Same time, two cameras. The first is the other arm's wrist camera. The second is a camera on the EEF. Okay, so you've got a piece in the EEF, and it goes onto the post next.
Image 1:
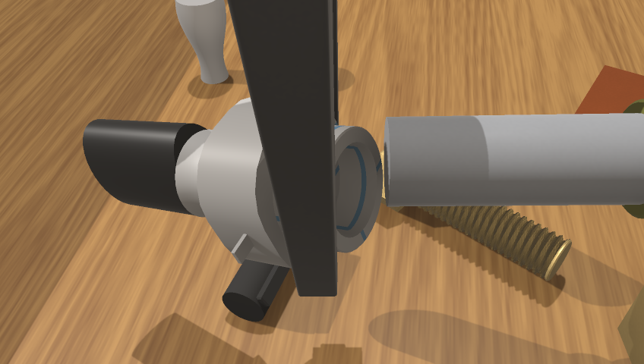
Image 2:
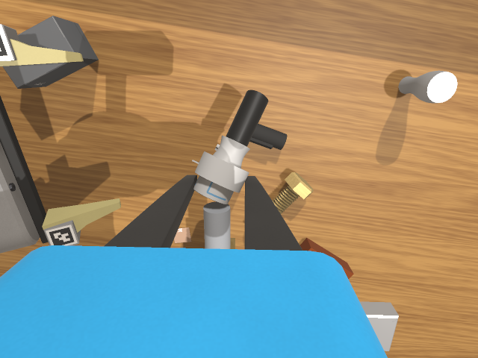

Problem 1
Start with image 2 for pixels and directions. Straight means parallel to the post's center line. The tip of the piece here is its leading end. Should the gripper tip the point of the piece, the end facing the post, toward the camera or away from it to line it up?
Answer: Away from it
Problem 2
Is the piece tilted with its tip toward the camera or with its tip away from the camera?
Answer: It's tilted 15.4° with its tip toward the camera.
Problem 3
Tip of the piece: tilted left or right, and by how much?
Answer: Left by 26.3°
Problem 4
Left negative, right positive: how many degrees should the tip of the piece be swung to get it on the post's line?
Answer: 26.3°
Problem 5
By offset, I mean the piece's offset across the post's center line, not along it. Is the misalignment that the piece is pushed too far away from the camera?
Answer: Yes
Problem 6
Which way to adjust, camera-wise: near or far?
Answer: Near.
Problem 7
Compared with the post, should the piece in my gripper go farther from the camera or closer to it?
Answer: It should go closer to the camera.
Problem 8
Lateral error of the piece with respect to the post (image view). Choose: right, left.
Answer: Left
